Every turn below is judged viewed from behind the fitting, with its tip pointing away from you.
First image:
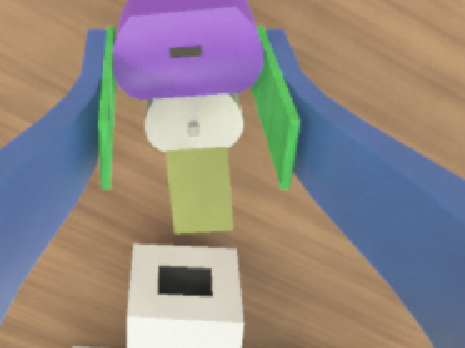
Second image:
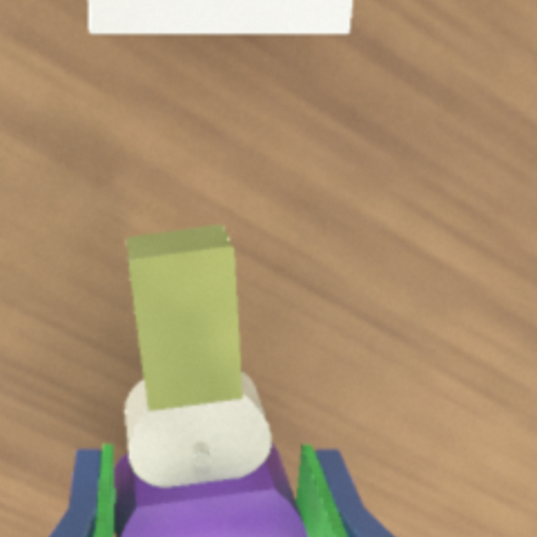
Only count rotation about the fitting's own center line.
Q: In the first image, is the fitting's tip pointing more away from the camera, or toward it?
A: Away
